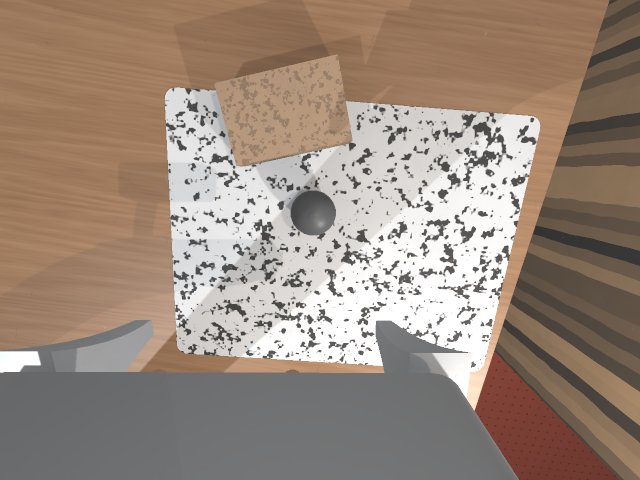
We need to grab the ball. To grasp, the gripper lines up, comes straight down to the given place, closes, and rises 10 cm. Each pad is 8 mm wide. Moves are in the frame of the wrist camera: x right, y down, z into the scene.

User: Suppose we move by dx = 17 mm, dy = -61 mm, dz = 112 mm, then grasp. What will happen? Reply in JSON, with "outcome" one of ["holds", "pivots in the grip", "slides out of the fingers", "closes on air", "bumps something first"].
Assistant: {"outcome": "holds"}

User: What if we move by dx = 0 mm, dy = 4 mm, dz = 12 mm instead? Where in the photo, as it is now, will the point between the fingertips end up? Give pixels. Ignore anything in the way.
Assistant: (269, 328)

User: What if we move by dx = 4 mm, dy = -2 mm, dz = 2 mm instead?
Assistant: (275, 321)
